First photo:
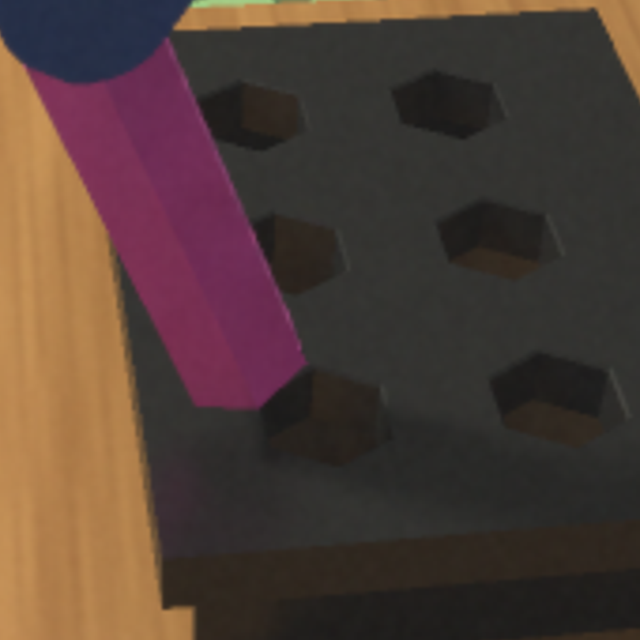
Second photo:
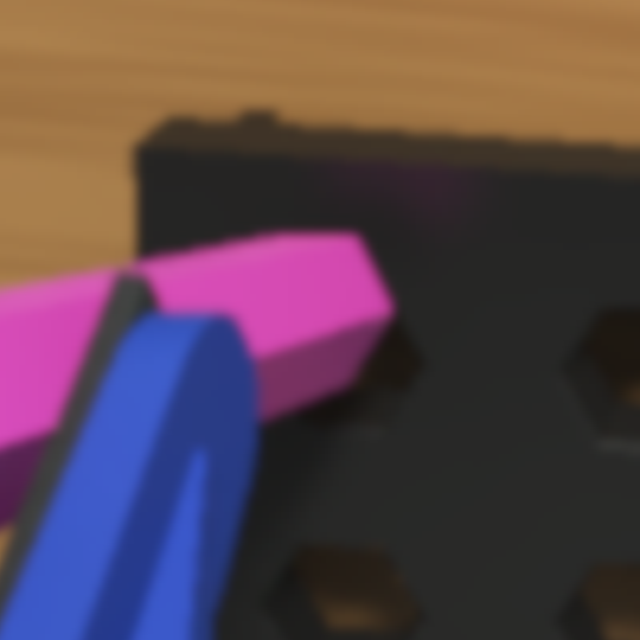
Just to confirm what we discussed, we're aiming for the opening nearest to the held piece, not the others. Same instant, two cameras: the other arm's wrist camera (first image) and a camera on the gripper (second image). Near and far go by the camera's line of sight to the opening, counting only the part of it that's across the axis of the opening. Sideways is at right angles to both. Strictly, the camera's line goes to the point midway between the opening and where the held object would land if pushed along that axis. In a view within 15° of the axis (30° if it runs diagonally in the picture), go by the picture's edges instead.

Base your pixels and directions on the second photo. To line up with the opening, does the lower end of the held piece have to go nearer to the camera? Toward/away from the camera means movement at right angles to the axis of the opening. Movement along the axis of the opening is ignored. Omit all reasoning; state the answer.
no
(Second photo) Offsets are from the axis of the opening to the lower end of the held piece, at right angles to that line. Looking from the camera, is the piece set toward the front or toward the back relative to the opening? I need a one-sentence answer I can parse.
It is set toward the front.
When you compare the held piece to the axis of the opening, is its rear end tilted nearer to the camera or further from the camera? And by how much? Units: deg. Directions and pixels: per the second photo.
17 degrees nearer
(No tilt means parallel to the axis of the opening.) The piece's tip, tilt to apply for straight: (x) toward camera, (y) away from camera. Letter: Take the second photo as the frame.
x
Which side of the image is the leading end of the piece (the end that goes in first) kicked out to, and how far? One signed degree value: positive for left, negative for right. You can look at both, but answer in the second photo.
-11°
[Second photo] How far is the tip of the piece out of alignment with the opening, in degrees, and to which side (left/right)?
11 degrees, right
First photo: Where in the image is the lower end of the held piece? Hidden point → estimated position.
(247, 369)
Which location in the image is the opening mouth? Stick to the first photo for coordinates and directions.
(325, 414)
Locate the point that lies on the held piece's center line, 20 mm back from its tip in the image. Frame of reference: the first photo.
(175, 215)
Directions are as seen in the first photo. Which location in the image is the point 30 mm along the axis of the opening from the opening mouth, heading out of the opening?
(345, 161)
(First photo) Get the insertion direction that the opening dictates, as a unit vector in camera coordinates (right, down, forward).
[-0.02, 0.74, 0.68]
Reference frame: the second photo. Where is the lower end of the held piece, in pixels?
(314, 309)
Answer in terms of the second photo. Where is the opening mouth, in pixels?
(340, 361)
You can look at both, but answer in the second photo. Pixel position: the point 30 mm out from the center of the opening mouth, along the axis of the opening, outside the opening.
(187, 574)
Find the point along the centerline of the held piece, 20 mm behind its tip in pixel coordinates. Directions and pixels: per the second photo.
(215, 339)
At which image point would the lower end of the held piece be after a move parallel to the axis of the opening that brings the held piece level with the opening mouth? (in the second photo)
(343, 273)
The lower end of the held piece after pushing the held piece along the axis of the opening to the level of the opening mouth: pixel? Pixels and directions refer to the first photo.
(245, 418)
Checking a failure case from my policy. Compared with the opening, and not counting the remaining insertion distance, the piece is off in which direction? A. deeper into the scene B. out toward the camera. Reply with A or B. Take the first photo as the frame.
B
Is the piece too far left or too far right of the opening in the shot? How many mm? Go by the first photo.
Left, 7.7 mm
